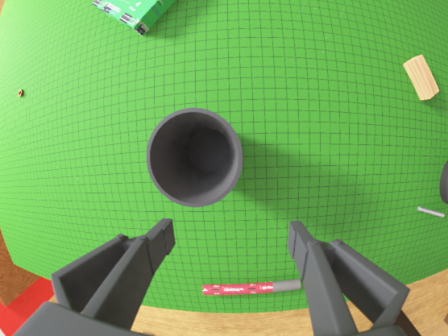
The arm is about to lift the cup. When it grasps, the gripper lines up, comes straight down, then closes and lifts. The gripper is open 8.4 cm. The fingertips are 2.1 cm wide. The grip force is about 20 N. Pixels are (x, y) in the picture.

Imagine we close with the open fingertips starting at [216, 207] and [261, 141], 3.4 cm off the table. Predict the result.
It slips out as the fingers close.
